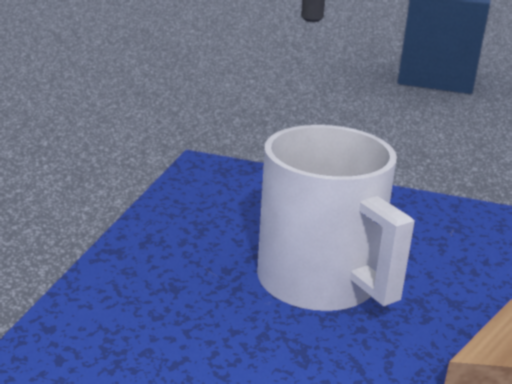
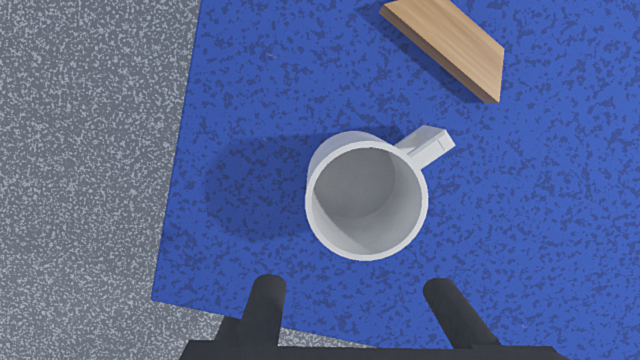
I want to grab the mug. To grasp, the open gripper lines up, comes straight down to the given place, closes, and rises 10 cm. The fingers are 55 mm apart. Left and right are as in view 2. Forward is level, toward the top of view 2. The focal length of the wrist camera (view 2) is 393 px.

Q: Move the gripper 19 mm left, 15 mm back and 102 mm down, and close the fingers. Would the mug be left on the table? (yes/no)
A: yes

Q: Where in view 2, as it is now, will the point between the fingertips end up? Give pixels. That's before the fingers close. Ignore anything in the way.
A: (310, 237)
